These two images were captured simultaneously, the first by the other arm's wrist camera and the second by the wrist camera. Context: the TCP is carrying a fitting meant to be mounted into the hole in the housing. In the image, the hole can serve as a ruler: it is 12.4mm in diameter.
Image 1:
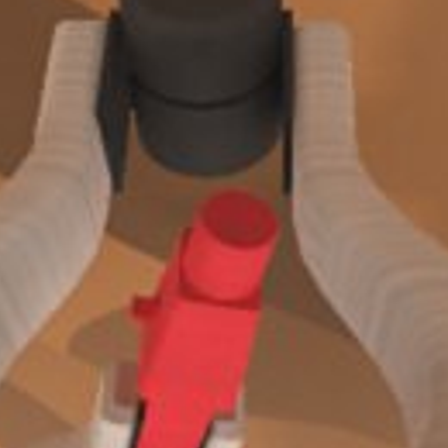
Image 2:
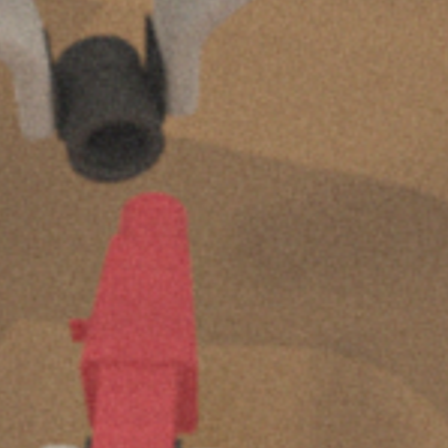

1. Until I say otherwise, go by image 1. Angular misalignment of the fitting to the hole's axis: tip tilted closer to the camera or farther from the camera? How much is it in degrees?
4° farther

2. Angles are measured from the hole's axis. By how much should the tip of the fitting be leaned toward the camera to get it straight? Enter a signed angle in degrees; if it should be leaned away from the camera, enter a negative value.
4°

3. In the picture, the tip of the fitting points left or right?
right

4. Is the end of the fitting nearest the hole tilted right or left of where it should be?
right

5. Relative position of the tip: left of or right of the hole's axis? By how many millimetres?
3 mm right

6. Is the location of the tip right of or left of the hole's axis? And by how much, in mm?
3 mm right

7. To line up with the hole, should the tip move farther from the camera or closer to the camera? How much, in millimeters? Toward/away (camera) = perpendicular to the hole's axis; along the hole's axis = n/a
2 mm farther
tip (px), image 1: [239, 219]
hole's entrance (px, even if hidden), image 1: [209, 124]
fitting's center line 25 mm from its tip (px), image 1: [202, 322]
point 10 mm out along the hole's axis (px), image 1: [212, 175]
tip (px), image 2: [154, 215]
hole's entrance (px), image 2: [116, 150]
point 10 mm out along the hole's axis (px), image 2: [126, 190]
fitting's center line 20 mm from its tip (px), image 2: [147, 309]
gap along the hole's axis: 18 mm
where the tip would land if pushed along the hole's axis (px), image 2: [134, 142]
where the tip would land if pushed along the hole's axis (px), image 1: [235, 132]
